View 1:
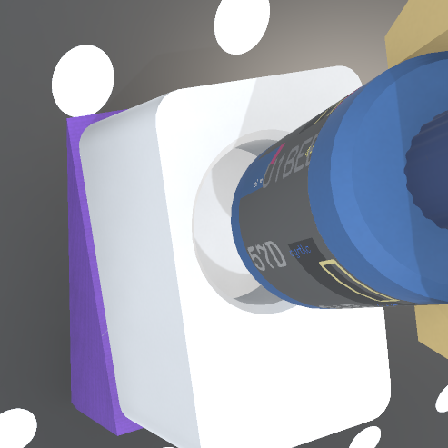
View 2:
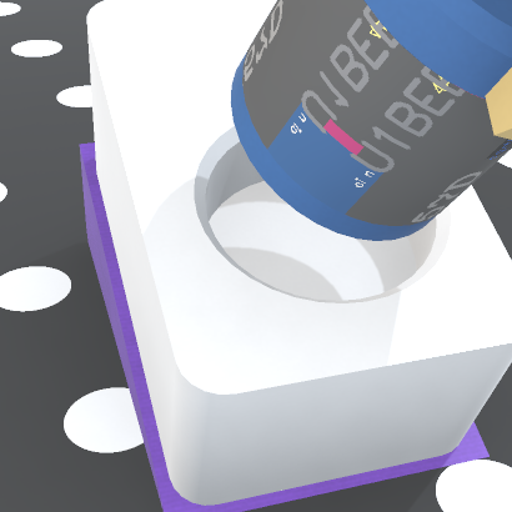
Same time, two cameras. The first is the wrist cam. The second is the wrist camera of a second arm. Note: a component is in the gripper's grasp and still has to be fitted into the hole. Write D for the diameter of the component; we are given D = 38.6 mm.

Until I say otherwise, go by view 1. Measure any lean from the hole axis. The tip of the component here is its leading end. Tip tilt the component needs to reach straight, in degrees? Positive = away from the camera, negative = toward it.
-17°
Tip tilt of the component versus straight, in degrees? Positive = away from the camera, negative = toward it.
+17°
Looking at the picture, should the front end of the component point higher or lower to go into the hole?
higher
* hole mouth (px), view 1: (271, 223)
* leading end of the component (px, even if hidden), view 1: (316, 221)
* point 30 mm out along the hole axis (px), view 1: (386, 219)
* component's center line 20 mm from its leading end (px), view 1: (373, 203)
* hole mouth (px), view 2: (324, 198)
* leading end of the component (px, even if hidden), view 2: (338, 140)
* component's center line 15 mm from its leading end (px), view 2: (388, 79)
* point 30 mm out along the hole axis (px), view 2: (359, 53)
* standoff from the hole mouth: 13 mm
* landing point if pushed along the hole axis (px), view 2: (324, 198)
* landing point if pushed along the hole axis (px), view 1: (271, 222)
